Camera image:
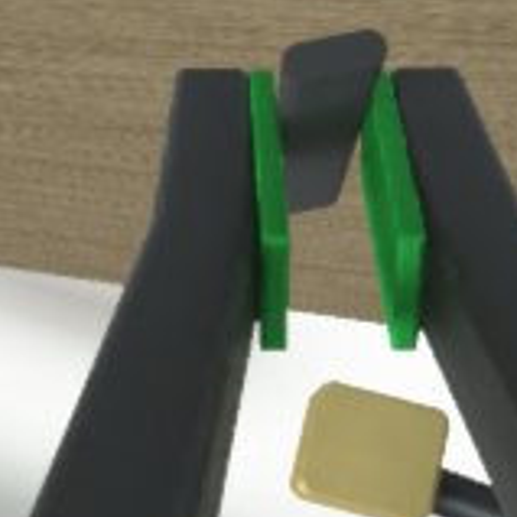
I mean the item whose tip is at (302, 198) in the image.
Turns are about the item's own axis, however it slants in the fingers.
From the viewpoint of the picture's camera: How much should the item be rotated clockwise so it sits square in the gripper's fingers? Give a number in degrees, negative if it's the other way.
11

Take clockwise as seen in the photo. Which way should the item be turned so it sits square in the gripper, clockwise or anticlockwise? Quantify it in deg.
11 degrees clockwise

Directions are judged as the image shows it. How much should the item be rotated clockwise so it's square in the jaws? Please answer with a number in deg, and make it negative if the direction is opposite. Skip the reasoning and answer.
11

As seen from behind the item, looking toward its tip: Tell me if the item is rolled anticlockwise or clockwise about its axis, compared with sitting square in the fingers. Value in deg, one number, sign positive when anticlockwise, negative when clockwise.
11
